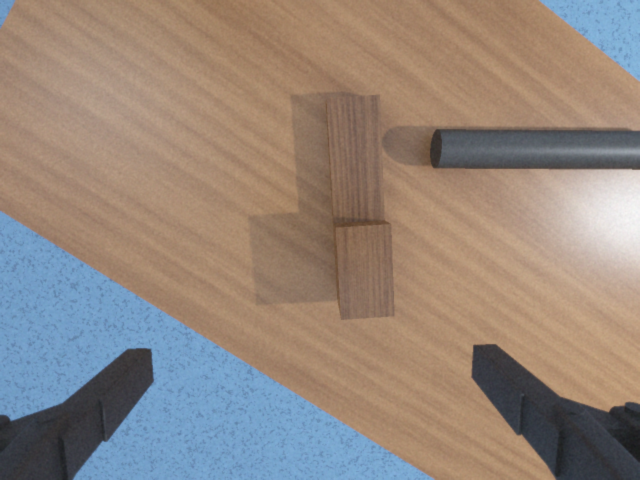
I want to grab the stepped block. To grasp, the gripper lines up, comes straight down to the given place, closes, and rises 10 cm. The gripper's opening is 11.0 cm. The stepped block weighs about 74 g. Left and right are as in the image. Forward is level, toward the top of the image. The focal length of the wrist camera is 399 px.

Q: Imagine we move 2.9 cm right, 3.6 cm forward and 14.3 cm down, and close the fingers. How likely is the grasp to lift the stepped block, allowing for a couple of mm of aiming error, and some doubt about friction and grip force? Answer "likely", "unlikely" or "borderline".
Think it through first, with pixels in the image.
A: Open fingertips: [274, 217] and [434, 216]
Their height above the table: 0.9 cm
Way in: clear.
The fingers overlap it by 3.0 cm from their tips.
Width at the pads: 3.4 cm
Once gripped, the pads press on it head-on.
Weight: about 74 g
Center of mass: [359, 227], 0.5 cm horizontally from the middle of where it's gripped
The pads can hold that.
Answer: likely

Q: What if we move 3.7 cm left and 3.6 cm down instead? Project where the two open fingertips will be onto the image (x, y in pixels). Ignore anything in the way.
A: [99, 326] and [355, 324]

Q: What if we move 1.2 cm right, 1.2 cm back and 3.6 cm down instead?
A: [215, 351] and [465, 348]

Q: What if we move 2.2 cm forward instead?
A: [148, 302] and [475, 299]

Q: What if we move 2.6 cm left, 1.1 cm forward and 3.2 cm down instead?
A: [117, 304] and [380, 301]

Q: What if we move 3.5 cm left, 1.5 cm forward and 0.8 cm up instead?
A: [27, 332] and [377, 328]

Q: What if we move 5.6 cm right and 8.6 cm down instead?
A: [314, 291] and [509, 289]
